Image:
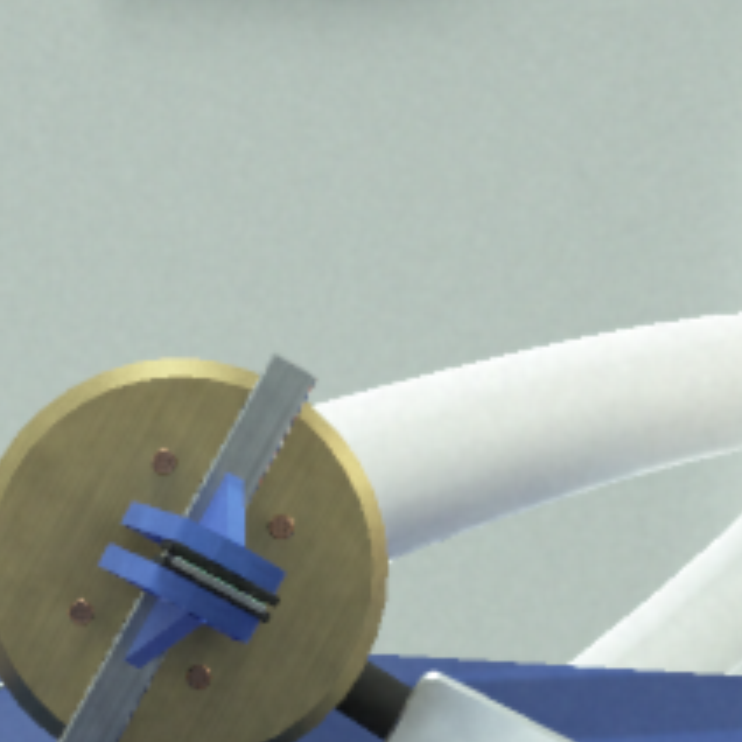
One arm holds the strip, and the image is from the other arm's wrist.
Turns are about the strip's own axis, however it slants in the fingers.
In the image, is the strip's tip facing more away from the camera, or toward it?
toward
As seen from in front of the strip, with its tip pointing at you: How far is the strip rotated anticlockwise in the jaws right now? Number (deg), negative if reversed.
-0.1
